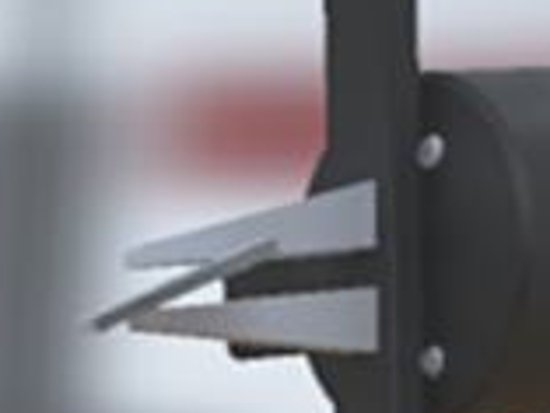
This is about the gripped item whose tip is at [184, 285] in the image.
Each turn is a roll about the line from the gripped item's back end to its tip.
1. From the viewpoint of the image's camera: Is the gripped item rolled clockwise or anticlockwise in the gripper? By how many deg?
anticlockwise, 18°

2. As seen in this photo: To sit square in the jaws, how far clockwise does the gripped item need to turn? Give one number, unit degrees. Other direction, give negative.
+18
